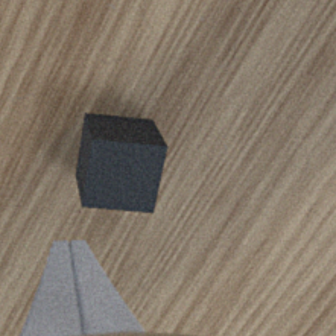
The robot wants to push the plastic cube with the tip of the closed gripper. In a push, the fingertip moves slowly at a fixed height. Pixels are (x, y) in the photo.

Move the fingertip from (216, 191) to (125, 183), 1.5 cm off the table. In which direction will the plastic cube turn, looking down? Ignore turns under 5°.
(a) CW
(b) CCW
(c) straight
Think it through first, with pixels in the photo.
In the photo, it goes mostly left.
The center of mass is at (118, 161). Projected to the push's height, it's at (120, 167).
The push's line passes below the center of mass.
Pushing left, below the center of mass, turns it clockwise.
Answer: a
